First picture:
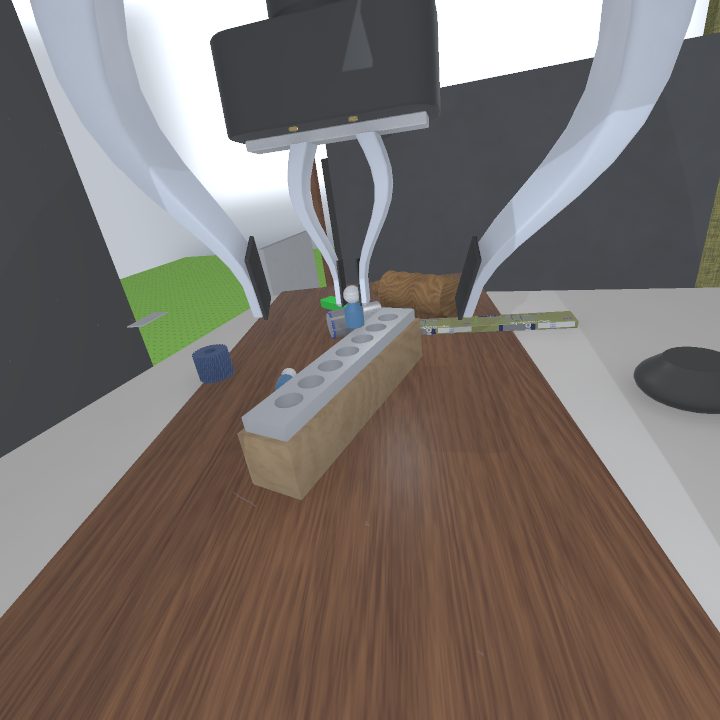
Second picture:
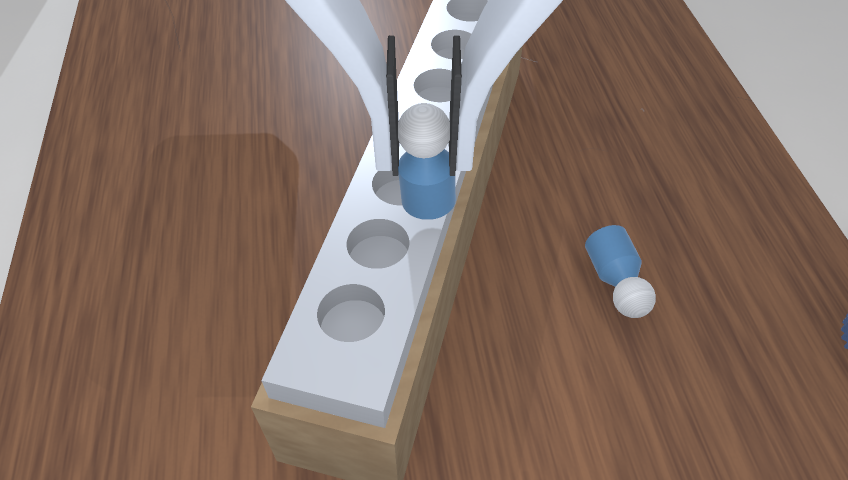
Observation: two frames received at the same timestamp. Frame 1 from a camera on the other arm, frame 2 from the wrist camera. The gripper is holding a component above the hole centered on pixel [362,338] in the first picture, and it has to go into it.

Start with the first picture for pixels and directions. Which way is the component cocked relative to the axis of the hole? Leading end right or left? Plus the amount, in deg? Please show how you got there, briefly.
Leading end at [355, 325]
20 mm back along its center line: [352, 297]
If it were straight, that would be at [351, 296]
The difference has a component of 1.2 px right
At about 1.51 px/mm, that's 1.2 / 1.51 = 0.8 mm
Its tail end leans asin(0.8 / 20) = 2° that way, so its leading end points left
=> Left, 2°

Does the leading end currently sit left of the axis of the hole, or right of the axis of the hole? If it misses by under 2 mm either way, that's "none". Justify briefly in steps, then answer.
Leading end at [355, 325], hole at [362, 338]
Gap along the axis ≈ 5.6 mm
Pushed straight in, it lands at [356, 332]
Its miss has a component of 5.2 px left
Scale that way ≈ 1.48 px/mm
Offset = 5.2 / 1.48 = 3.5 mm
=> Left

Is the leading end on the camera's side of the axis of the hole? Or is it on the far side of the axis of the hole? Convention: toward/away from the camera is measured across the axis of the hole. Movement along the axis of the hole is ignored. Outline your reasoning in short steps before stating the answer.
The first picture: leading end at [355, 325], hole at [362, 338]
The second picture: leading end at [428, 200], hole at [401, 183]
Let g be the gap along the axis, d the offset away from the first picture's camera, and s the offset to the right in the first picture
s ≈ -3.5 mm
In the first picture it looks 9.9 mm out along the axis: 0.92 g + 0.38 d = 9.9
In the second picture it looks -4.4 mm out along the axis: 0.68 g - 0.72 d - 0.18 s = -4.4
Solving: g = 5.7 mm, d = 12.3 mm
=> Far side

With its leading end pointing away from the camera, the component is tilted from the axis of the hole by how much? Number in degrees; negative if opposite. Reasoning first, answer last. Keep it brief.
If it were straight, the component would be seen about 70° from end-on
It's seen about 67° from end-on
Its tail end leans 70 - 67 = 3° towards the camera, so its leading end points away from the camera
=> 3

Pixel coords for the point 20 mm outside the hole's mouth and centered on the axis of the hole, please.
[358, 310]

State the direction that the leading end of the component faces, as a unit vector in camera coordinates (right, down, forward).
[0.08, 0.88, 0.47]

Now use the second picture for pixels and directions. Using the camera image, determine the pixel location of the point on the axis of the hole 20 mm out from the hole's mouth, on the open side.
[398, 124]

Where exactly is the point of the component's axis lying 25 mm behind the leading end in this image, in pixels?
[423, 119]

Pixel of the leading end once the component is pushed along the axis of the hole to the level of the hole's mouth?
[428, 215]
